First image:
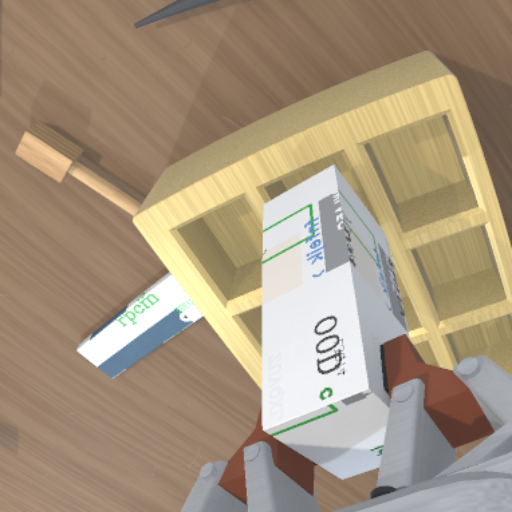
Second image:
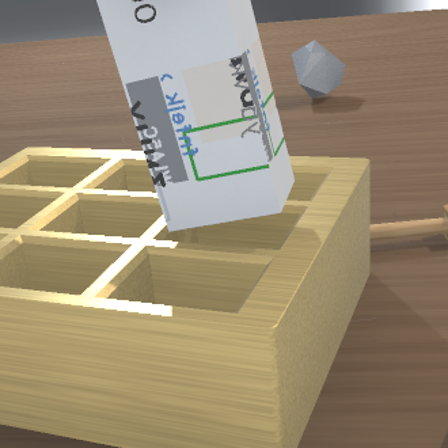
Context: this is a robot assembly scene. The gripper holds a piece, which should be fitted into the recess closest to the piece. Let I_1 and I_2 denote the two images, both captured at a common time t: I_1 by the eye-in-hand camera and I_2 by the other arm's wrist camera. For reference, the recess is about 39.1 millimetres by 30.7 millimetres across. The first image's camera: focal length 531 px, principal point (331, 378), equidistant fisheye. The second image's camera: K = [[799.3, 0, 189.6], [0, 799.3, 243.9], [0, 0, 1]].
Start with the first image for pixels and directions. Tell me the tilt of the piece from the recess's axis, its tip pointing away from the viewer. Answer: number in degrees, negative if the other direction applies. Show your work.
If it were straight, the piece would be seen about 28° from end-on
It's seen about 38° from end-on
Its tail end leans 38 - 28 = 10° away from the viewer, so its tip points toward the viewer
Answer: -10
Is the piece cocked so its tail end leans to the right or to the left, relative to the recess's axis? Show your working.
Tip at (326, 219)
50 mm back along its center line: (339, 324)
If it were straight, that would be at (324, 302)
The difference has a component of 15.7 px to the right
At about 3.51 px/mm, that's 15.7 / 3.51 = 4.5 mm
Its tail end leans asin(4.5 / 50) = 5° that way, so its tip points to the left
Answer: Right
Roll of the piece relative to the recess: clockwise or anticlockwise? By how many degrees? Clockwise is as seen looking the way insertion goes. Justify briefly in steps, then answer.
Across its tip, its midline runs from (293, 237) to (361, 201)
Matched to the recess, that would run from (291, 234) to (363, 204)
So it's rolled about 7° anticlockwise
Answer: 7° anticlockwise
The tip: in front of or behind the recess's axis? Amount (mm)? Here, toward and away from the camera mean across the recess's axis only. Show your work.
The first image: tip at (326, 219), recess at (325, 216)
The second image: tip at (233, 205), recess at (231, 222)
Let g be the gap along the axis, d the offset away from the first image's camera, and s the offset to the right in the first image
s ≈ 0.6 mm
In the first image it looks 1.1 mm out along the axis: 0.46 g + 0.89 d = 1.1
In the second image it looks 5.3 mm out along the axis: 0.92 g + 0.29 d - 0.27 s = 5.3
Solving: g = 6.6 mm, d = -2.2 mm
Answer: 2.2 mm in front
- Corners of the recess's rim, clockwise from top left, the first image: (263, 189), (341, 155), (383, 243), (310, 270)
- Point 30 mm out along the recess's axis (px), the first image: (323, 258)
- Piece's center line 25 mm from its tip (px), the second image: (213, 133)
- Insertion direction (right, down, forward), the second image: [0.10, 0.90, 0.42]
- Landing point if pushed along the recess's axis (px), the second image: (234, 224)
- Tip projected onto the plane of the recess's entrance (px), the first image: (326, 211)
